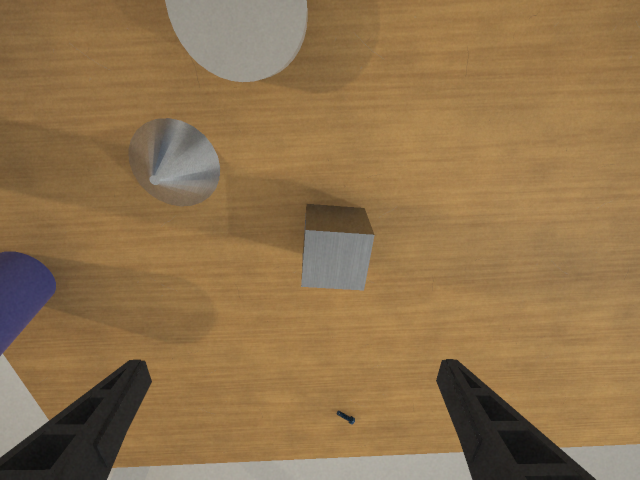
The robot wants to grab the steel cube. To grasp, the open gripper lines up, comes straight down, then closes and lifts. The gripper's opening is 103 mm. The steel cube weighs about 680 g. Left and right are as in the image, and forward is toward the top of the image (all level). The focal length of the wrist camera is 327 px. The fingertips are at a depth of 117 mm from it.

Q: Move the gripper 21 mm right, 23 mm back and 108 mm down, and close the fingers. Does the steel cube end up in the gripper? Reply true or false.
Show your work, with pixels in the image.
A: Open fingertips: (258, 261) and (409, 263)
Their height above the table: 41 mm
Way in: clear.
The fingers overlap it by 3 mm from their tips.
Width at the pads: 44 mm
Once gripped, the pads press on it head-on.
Weight: about 680 g
Center of mass: (334, 245), 3 mm horizontally from the middle of where it's gripped
The pads can hold that.
Answer: true
